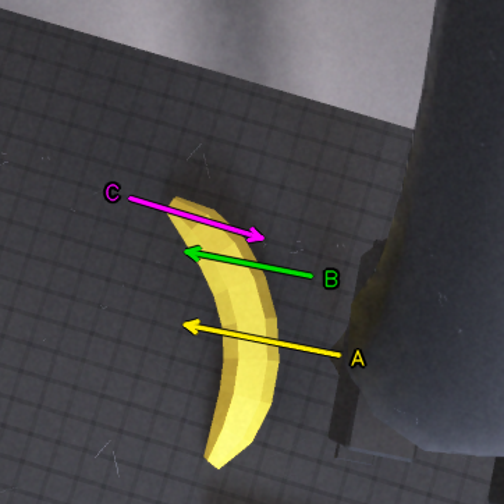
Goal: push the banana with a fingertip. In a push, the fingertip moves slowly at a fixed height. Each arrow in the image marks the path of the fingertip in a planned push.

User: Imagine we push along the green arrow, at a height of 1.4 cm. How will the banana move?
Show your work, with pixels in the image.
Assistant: The push goes from (311, 276) to (187, 251).
In the image, it goes mostly left.
The center of mass is at (235, 324).
The push's line passes above the center of mass.
Pushing left, above the center of mass, turns it counterclockwise.
Answer: It slides, and turns counterclockwise by about 25° (seen from above).
